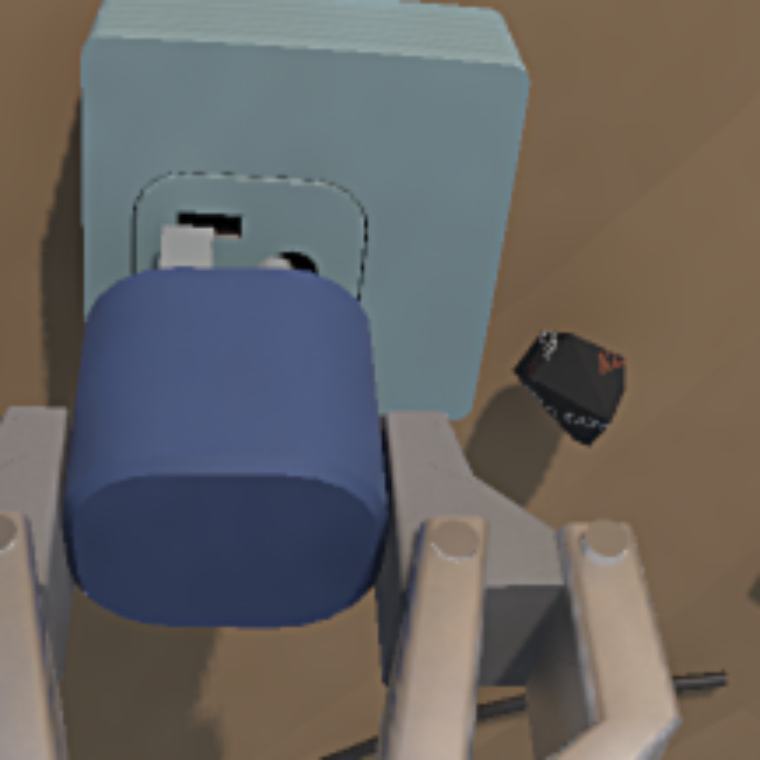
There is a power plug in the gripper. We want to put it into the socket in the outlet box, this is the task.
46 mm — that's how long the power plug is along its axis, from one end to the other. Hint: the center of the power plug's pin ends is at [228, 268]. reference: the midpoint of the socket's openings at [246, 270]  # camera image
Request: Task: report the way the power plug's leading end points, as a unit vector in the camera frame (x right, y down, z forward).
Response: [0.02, -0.71, 0.70]

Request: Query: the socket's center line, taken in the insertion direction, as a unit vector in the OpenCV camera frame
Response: [0.06, -0.58, 0.81]

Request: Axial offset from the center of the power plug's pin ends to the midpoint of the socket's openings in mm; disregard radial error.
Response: 1.2 mm

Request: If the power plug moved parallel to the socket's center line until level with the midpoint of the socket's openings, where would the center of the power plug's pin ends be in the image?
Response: [228, 263]

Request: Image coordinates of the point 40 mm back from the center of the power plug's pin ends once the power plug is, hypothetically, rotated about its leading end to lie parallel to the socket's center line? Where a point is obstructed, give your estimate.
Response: [209, 467]

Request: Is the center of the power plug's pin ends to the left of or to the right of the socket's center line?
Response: left

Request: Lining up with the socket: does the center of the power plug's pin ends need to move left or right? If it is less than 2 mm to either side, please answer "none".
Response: right

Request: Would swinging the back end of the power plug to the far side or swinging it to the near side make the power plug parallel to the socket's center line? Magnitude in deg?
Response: near side, 10°

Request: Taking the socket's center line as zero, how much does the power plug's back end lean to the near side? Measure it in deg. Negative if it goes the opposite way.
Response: -10

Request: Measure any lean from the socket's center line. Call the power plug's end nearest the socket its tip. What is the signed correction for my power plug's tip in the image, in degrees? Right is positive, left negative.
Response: 3°

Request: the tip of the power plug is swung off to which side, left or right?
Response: left

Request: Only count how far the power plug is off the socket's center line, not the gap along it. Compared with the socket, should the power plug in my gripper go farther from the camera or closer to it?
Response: It should go farther from the camera.

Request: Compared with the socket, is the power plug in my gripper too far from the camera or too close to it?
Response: It's too close to the camera.
